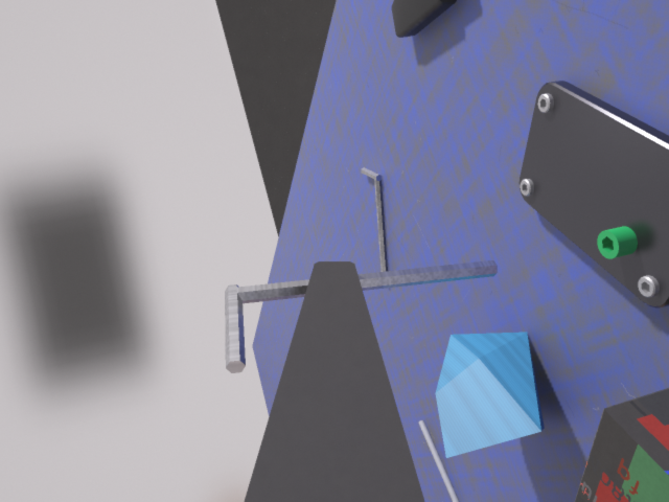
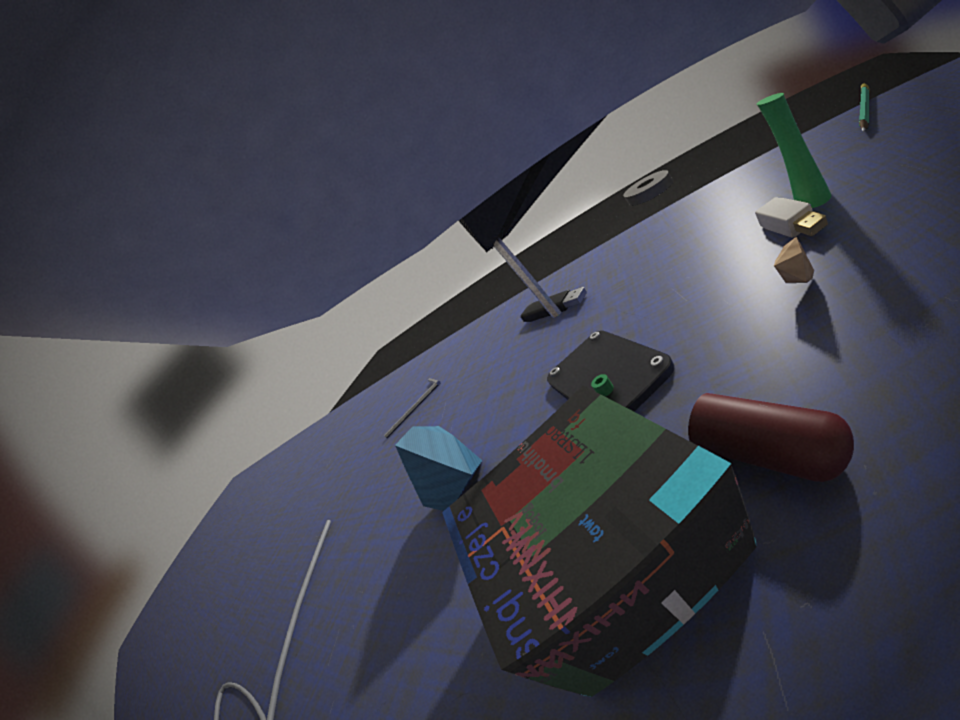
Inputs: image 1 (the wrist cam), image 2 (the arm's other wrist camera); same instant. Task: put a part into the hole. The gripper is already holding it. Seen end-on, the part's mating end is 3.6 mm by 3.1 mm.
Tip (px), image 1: [494, 268]
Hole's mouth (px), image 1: [607, 244]
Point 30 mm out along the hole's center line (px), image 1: [495, 270]
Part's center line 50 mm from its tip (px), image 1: [264, 292]
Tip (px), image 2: [557, 315]
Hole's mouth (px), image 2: [599, 380]
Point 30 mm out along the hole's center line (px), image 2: [555, 318]
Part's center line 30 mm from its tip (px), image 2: [499, 246]
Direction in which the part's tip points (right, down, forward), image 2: [0.65, 0.74, 0.16]
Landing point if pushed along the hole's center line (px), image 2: [601, 379]
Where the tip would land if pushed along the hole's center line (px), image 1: [610, 241]

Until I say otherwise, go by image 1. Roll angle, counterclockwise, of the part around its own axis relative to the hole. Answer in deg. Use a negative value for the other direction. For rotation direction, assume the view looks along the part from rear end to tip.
0

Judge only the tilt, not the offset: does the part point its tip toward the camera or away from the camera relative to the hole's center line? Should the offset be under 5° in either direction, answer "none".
Toward

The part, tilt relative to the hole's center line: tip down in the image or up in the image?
Down

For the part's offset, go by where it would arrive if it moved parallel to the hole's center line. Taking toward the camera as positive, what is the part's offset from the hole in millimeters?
1.0 mm

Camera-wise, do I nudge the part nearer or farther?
farther

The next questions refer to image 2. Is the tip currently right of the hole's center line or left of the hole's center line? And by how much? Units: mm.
Right, 1.2 mm

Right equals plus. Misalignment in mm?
1.2 mm
